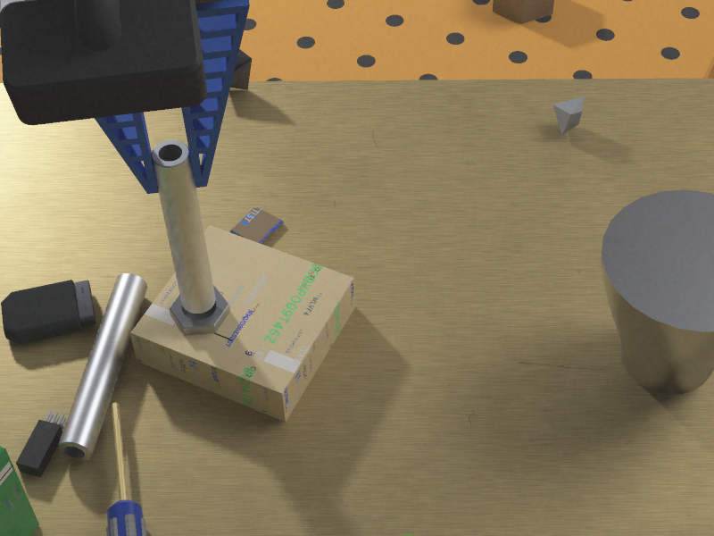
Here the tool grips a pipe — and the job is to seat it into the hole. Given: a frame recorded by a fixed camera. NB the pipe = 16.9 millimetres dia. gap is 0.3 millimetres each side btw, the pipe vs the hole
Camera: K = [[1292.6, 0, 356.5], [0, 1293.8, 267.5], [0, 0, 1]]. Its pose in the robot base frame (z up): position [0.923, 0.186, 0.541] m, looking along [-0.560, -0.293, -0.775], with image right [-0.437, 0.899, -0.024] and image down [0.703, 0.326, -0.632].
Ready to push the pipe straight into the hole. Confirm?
Yes. It's lined up and straight, so guide it straight in.
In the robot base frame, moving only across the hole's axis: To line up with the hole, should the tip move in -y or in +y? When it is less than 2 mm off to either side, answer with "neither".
neither
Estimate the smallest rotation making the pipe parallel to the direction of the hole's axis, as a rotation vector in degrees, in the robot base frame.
[0, 0, 0]
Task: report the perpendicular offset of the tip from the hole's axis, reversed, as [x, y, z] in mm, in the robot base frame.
[0.2, -0.2, 0.0]
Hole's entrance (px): [199, 306]
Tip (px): [198, 300]
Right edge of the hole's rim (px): [216, 302]
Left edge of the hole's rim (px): [181, 309]
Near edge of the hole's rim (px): [201, 319]
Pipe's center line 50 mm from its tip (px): [185, 234]
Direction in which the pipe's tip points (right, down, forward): [0.02, 0.63, 0.77]
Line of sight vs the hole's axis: 38°
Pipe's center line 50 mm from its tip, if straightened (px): [185, 234]
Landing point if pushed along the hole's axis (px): [199, 305]
